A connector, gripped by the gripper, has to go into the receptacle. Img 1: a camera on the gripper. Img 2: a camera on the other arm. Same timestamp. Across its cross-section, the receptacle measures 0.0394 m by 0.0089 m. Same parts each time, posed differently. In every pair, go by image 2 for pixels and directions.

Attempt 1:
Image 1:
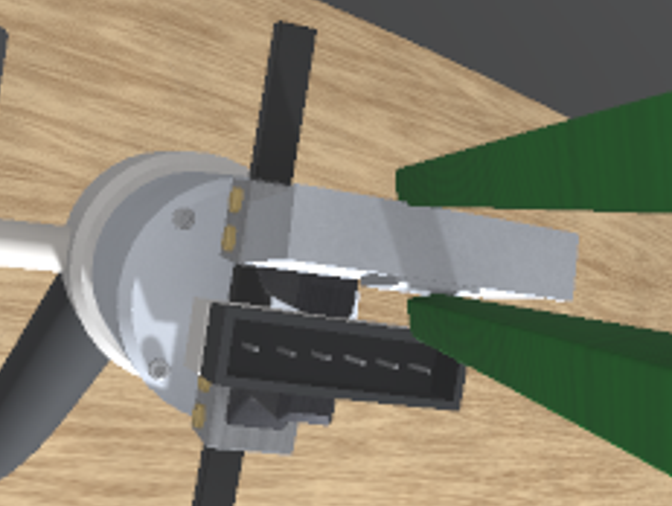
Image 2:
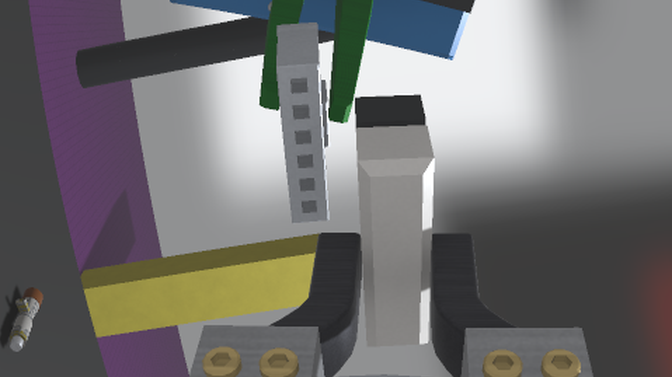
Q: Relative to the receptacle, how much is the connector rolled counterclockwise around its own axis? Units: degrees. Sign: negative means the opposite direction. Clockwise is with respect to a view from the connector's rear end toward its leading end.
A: 1
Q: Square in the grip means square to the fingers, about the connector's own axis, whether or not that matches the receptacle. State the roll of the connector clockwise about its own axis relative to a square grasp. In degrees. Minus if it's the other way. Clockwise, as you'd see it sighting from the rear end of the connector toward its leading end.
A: 15
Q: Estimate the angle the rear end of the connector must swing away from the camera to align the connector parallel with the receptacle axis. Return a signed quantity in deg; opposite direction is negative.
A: 0

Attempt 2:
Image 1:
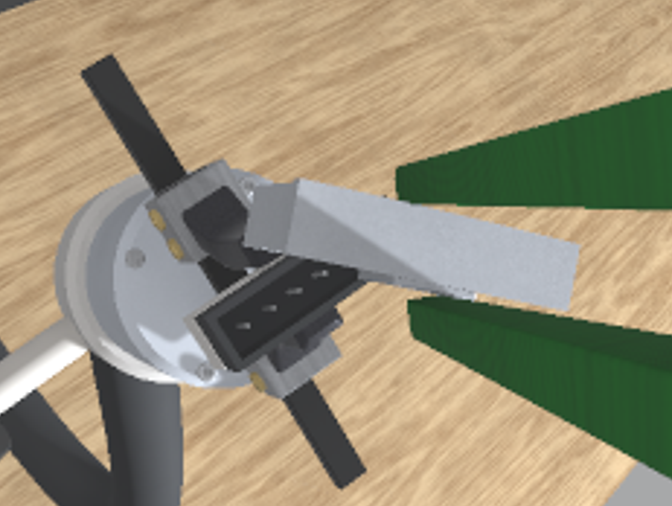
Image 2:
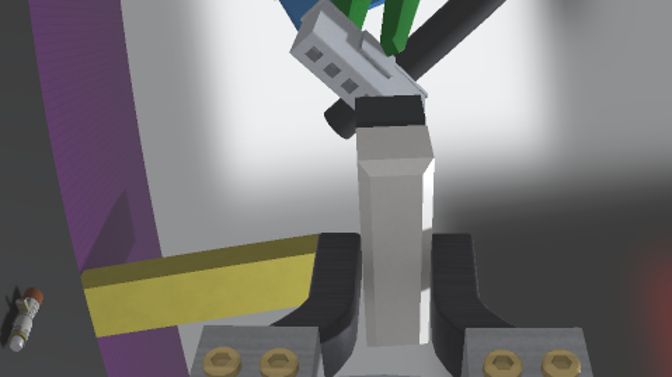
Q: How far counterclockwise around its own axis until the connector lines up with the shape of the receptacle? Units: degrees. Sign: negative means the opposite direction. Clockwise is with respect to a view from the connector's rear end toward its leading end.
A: 43
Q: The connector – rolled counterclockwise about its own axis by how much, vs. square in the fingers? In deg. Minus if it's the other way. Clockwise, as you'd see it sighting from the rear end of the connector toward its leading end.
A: -18
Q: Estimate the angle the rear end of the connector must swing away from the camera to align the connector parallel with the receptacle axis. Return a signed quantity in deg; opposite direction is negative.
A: 3
